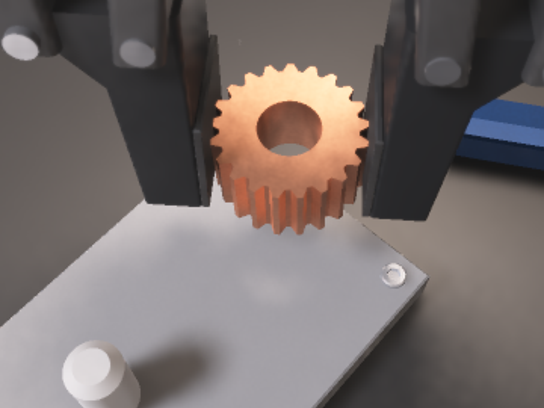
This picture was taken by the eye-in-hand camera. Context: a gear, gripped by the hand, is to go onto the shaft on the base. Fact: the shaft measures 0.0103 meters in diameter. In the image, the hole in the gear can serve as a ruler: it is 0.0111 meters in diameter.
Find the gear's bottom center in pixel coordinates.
(289, 169)
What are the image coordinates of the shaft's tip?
(91, 366)
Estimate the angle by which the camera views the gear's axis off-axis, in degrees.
31°
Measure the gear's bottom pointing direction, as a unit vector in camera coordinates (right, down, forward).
[0.01, 0.47, 0.88]
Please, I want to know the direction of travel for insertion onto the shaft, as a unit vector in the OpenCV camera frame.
[-0.01, 0.47, 0.88]
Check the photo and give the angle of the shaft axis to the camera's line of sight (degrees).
21°
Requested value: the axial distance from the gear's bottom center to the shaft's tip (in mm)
4.1 mm
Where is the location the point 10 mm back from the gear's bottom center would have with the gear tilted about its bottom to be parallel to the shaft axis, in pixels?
(290, 139)
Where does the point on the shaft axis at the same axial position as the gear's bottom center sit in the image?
(85, 359)
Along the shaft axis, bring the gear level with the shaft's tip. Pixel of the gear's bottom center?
(289, 180)
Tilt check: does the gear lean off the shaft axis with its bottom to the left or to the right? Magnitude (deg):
Right, 1°
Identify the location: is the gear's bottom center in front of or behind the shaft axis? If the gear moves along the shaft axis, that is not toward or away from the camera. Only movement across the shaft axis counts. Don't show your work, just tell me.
Behind
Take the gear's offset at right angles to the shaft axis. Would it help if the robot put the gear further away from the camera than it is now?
No
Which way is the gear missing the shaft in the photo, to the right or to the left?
It's missing it to the right.
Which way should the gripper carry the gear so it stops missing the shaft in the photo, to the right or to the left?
It should carry it to the left.
